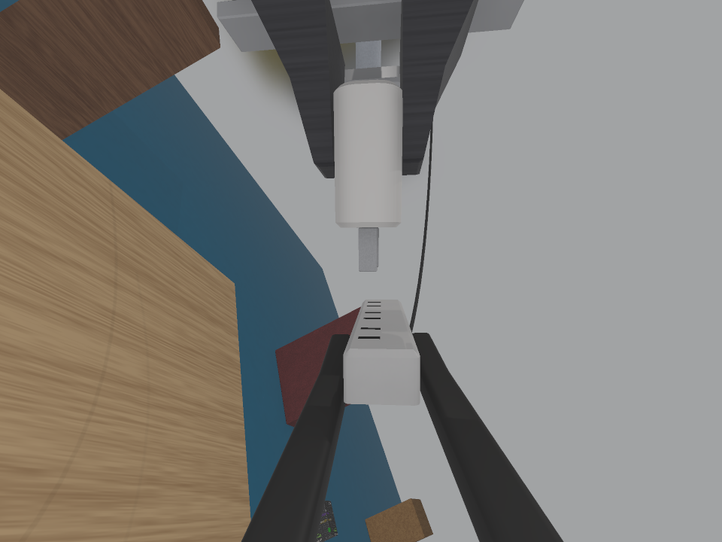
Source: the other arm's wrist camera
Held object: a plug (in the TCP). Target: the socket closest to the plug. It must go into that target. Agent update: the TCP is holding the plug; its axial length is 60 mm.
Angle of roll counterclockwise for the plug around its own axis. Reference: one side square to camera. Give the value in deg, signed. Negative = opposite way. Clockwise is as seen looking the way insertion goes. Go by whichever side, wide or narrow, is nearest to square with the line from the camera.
-4
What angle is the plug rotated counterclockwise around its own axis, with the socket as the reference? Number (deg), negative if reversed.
-2
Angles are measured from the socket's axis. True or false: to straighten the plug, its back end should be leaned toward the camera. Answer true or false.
false
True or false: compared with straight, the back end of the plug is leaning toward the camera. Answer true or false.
true
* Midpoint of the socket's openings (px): (369, 332)
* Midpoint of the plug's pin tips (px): (369, 269)
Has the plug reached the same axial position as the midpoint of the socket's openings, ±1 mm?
No
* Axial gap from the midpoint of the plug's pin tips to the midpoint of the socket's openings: 23 mm
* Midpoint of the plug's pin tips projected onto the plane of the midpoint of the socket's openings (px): (369, 331)
